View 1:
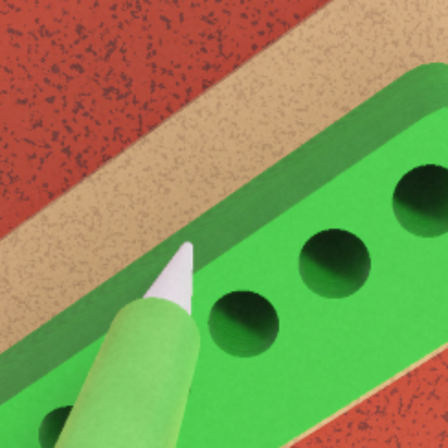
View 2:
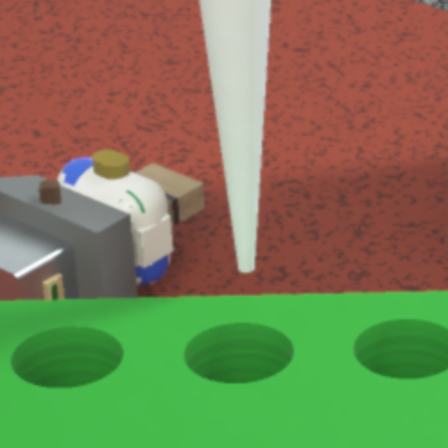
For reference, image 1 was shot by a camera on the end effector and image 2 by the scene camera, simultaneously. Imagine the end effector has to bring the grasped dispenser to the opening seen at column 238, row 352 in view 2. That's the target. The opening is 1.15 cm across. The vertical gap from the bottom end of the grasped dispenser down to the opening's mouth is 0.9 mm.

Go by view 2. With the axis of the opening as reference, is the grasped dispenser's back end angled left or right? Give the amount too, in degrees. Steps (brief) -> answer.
Tip at (246, 268)
20 mm back along its center line: (239, 106)
If it were straight, that would be at (237, 106)
The difference has a component of 1.7 px right
At about 9.58 px/mm, that's 1.7 / 9.58 = 0.2 mm
Its back end leans asin(0.2 / 20) = 1° that way, so its tip points left
Final answer: 1° right
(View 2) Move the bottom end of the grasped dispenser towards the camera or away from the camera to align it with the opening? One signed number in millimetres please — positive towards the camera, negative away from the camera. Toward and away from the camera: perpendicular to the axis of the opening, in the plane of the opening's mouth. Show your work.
View 2: tip at (246, 268), opening at (238, 352)
View 1: tip at (187, 247), opening at (243, 324)
Let g be the gap along the axis, d the offset away from view 2's camera, and s the offset to the right in view 2
s ≈ 1.3 mm
In view 2 it looks 9.3 mm out along the axis: 0.83 g + 0.56 d = 9.3
In view 1 it looks -9.9 mm out along the axis: 0.35 g - 0.61 d - 0.71 s = -9.9
Solving: g = 0.9 mm, d = 15.2 mm
Final answer: 15.2
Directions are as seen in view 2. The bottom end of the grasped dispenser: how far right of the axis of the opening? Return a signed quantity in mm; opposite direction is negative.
1.3
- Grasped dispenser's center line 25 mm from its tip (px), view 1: (169, 299)
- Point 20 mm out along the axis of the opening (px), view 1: (234, 371)
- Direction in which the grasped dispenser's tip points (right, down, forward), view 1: [-0.01, -0.40, 0.92]
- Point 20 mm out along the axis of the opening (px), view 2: (229, 185)
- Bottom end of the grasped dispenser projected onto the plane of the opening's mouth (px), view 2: (246, 275)
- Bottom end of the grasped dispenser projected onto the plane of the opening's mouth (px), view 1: (188, 245)
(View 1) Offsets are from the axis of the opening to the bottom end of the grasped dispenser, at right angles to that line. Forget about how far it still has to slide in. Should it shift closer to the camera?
No
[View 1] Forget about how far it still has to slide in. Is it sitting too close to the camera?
Yes
